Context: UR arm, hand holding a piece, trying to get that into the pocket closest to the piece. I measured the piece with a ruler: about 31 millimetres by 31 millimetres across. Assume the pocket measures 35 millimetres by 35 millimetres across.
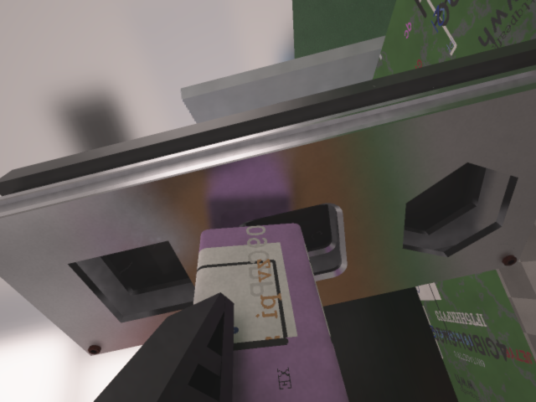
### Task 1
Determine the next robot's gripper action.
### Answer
Swing the piece's rear end 5° to the near side, pivoting on its tip. Roll it 12° counterclockwise, as seen from its rear end. Move the piece 15.3 mm right and 7.3 mm to the far side. Then slide it straight in.

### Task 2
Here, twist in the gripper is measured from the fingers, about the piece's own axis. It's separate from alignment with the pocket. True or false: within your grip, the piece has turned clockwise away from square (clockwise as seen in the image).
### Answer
True

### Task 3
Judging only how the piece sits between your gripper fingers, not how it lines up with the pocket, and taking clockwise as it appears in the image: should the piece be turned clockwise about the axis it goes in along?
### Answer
No
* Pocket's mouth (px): (295, 251)
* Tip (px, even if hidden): (252, 257)
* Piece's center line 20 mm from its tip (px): (257, 311)
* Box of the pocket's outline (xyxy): [237, 204, 343, 290]
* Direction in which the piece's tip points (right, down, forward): [-0.11, -0.63, 0.77]
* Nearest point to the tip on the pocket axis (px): (298, 265)
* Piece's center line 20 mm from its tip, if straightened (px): (255, 307)
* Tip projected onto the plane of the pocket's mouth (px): (251, 243)
